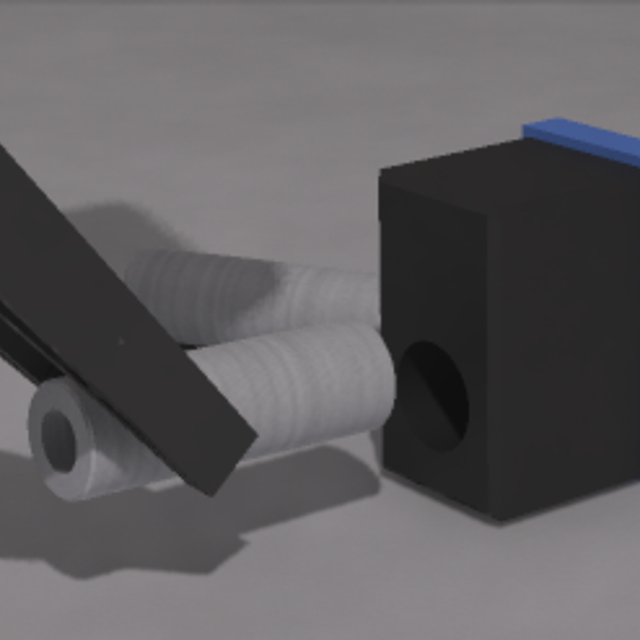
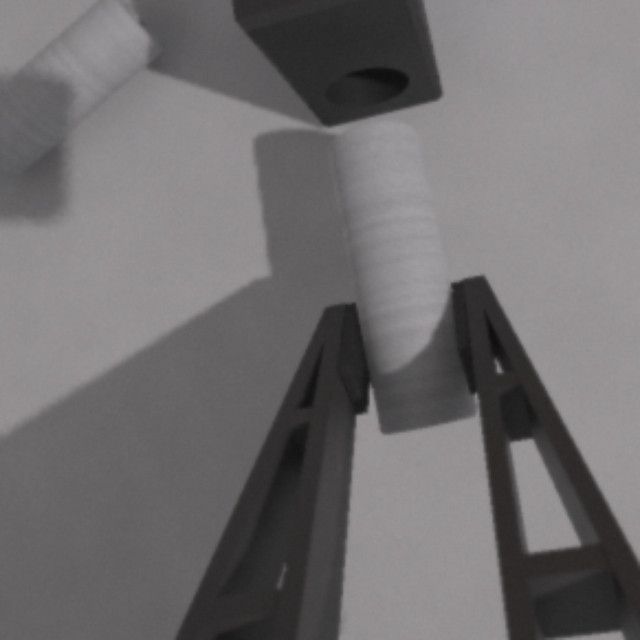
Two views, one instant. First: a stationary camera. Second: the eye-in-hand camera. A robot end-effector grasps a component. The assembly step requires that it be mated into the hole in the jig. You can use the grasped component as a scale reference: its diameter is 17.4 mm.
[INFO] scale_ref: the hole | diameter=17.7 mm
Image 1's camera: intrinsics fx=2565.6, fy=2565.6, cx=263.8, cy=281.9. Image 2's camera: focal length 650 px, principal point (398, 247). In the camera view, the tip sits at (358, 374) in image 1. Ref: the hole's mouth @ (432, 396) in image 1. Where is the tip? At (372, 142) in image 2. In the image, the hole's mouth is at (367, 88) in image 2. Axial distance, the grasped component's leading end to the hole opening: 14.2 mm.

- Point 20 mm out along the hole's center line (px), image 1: (329, 425)
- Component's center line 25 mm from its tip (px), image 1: (225, 404)
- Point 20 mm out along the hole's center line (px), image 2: (385, 179)
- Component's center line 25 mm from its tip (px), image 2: (397, 266)
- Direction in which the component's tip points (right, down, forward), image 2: [-0.20, -0.95, 0.24]
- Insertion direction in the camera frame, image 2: [-0.18, -0.96, 0.19]
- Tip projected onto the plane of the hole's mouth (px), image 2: (359, 75)
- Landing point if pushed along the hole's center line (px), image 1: (431, 354)
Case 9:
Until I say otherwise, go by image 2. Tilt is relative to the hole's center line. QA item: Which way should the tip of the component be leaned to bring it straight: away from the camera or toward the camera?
The tip should be leaned 3° toward the camera.
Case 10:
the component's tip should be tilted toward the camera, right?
yes
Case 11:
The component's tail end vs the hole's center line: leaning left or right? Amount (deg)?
1 deg right
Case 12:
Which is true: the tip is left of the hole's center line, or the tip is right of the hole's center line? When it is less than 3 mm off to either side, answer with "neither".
neither
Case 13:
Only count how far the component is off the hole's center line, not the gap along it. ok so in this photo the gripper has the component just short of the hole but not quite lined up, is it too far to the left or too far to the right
too far to the left
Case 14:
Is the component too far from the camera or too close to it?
Too close to the camera, by 6.7 mm.
